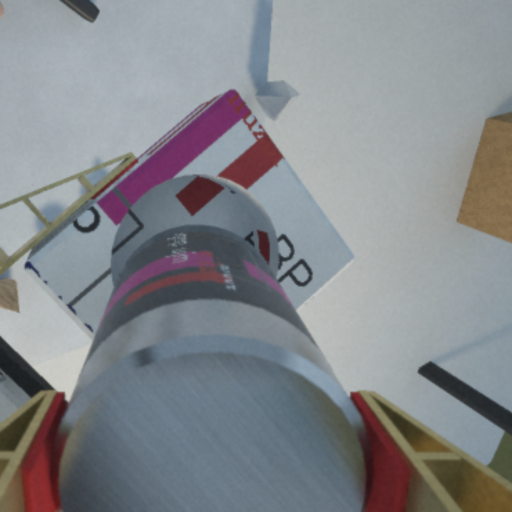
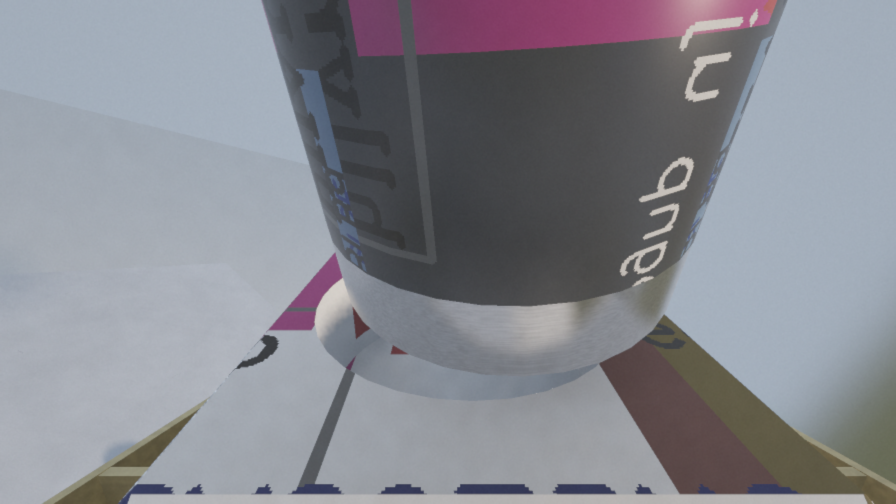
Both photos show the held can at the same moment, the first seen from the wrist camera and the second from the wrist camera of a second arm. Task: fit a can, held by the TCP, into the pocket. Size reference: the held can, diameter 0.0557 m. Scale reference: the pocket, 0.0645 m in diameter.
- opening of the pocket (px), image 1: (198,262)
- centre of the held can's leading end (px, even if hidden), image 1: (195,302)
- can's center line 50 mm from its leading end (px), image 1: (201,376)
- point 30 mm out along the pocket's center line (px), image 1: (223,279)
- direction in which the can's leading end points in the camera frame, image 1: [0.01, -0.26, 0.97]
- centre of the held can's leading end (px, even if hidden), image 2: (498,256)
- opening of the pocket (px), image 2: (463,296)
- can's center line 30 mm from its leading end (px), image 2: (502,79)
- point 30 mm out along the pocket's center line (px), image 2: (465,162)
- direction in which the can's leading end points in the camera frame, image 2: [0.06, 0.83, 0.56]
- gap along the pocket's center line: 14.1 mm
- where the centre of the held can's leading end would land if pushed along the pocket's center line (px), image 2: (494,321)
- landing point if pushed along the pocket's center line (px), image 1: (185,292)
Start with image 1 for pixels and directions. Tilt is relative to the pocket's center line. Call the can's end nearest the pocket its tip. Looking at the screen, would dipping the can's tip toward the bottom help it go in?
Yes
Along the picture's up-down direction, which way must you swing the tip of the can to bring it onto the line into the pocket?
Downward
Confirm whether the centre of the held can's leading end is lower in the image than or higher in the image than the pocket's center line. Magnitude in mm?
lower, 11.4 mm
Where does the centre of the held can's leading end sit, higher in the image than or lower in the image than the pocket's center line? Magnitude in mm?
lower, 11.4 mm
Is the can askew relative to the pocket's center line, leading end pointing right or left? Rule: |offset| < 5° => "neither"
right
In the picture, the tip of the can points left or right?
right
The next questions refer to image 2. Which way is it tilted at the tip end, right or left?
right
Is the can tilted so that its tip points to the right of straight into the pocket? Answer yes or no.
yes
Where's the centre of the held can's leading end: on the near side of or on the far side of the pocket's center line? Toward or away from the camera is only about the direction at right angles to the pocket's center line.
near side
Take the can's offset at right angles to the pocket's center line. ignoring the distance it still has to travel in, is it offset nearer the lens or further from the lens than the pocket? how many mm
nearer the lens, 10.2 mm
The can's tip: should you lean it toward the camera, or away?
toward
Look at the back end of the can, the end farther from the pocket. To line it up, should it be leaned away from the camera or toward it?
Away
